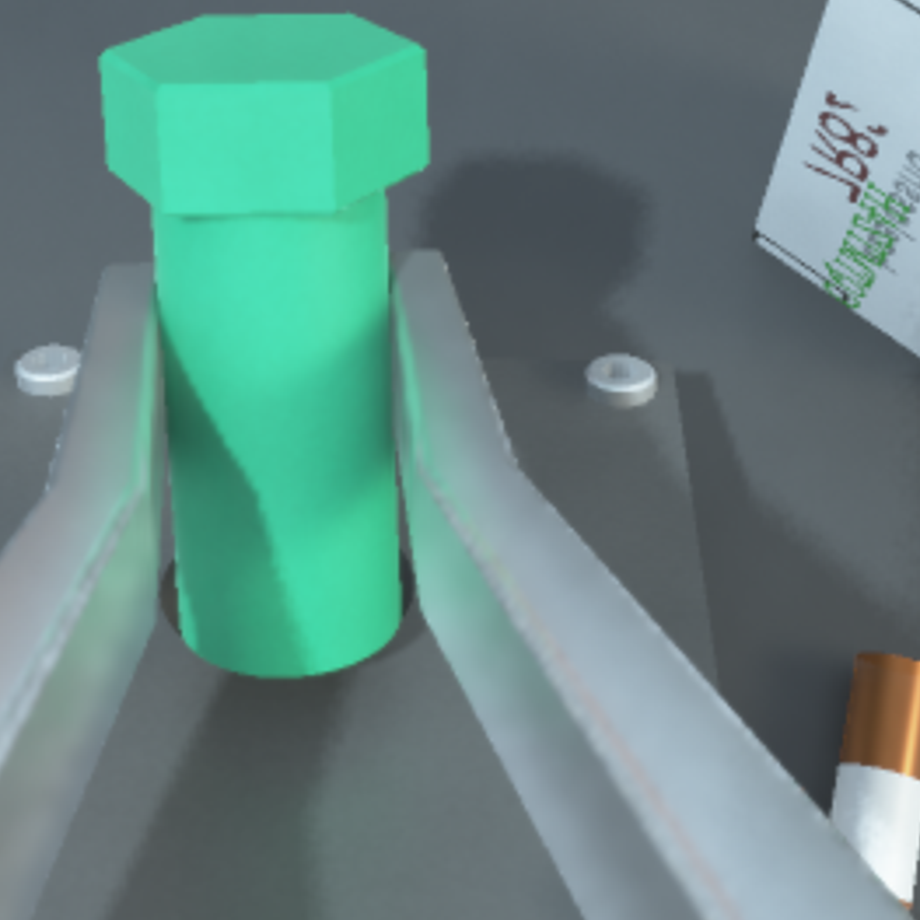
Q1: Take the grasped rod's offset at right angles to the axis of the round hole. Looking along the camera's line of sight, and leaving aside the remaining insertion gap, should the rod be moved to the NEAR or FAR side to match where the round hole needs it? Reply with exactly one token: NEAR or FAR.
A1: FAR
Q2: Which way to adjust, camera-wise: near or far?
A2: Far.
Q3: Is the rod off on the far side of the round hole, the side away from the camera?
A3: No
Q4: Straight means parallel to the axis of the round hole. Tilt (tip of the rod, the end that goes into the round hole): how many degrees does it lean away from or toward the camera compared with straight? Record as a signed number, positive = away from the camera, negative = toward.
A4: -6.6°
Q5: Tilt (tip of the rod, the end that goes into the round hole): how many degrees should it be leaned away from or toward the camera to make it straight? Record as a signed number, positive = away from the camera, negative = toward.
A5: 6.6°
